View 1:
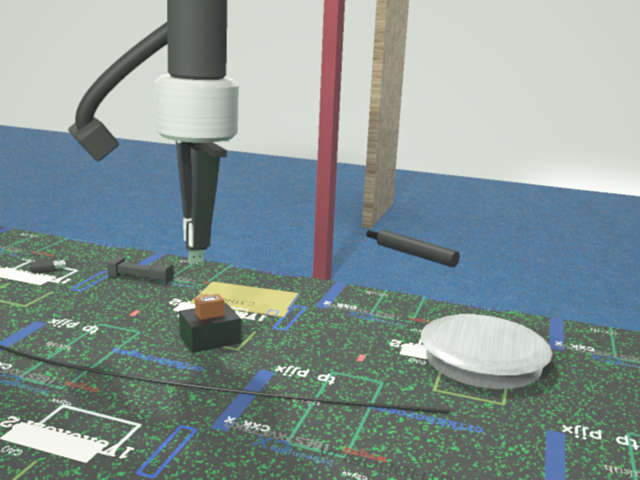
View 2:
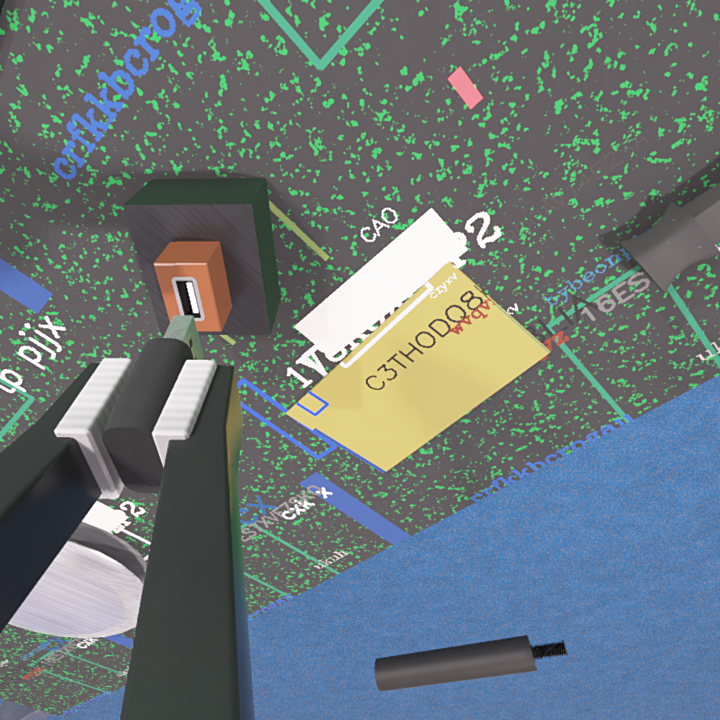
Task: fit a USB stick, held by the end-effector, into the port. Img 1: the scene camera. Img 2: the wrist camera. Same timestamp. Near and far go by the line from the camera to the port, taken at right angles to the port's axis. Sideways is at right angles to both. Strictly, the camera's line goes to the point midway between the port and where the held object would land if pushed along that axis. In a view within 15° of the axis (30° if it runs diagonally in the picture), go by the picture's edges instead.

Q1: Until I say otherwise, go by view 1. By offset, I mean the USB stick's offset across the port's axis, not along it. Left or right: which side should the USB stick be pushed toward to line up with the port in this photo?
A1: right

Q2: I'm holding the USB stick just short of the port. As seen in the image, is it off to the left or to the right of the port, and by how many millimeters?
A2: To the left, 11.1 mm

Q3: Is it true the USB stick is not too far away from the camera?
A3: No

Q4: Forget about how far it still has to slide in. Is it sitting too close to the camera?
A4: No

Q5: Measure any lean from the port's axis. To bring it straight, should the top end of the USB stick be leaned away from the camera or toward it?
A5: Lean it 3 degrees toward the camera.

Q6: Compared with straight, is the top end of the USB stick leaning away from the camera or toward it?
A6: Away

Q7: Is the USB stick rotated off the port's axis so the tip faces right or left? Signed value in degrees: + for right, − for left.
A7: -3
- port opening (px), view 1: (209, 298)
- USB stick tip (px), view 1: (196, 262)
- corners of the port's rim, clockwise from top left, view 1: (201, 298), (215, 296), (217, 298), (203, 300)
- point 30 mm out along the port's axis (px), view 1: (209, 266)
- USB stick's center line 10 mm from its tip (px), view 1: (196, 251)
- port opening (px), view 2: (188, 299)
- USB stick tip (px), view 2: (189, 336)
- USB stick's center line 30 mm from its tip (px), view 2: (149, 437)
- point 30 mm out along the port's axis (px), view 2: (152, 362)
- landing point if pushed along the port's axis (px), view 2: (221, 274)
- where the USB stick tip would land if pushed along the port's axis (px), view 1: (196, 295)
